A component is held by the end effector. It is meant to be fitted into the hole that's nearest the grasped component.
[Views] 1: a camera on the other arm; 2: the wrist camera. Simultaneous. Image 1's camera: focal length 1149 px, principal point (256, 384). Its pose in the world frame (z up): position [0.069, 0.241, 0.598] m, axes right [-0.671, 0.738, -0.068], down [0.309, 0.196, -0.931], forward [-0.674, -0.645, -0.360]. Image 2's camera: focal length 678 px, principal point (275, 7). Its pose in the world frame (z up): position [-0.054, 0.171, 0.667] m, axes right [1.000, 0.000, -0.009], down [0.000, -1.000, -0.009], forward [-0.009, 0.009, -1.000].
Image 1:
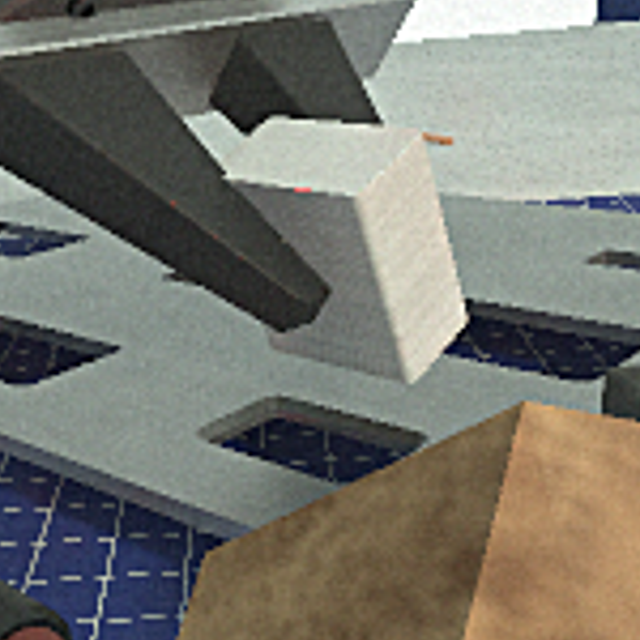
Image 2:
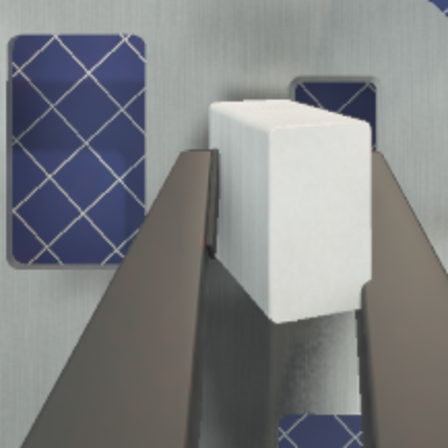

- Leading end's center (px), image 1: (367, 334)
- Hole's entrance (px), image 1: (308, 435)
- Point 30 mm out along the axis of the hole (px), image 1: (297, 228)
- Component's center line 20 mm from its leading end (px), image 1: (332, 223)
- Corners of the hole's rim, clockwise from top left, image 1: (199, 433), (274, 397), (422, 438), (349, 481)
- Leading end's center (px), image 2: (250, 173)
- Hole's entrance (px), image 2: (336, 152)
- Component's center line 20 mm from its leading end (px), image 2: (291, 200)
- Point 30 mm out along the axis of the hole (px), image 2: (352, 192)
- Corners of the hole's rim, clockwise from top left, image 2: (295, 83), (377, 83), (378, 222), (295, 222)
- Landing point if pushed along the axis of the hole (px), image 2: (252, 162)
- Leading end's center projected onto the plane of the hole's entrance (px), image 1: (369, 395)
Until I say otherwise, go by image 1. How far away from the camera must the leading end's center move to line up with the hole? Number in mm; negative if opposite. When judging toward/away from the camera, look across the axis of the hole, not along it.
-14.1
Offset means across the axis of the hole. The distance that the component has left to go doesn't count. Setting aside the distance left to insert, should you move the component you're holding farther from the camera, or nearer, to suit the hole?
Nearer
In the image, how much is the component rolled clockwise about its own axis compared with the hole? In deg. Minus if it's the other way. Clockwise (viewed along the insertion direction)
0
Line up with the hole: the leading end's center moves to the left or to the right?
Left
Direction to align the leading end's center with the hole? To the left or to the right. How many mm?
9.1 mm left
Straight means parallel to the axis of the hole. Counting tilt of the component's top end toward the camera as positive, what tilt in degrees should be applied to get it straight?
-17°
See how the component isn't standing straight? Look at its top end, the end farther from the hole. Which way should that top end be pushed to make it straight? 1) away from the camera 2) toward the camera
1
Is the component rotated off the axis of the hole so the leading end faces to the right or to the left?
Right
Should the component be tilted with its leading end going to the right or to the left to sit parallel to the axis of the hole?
Left
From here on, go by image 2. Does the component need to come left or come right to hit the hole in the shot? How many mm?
Right, 16.7 mm
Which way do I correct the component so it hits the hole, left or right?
right
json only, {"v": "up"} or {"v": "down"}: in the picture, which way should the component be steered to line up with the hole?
{"v": "up"}
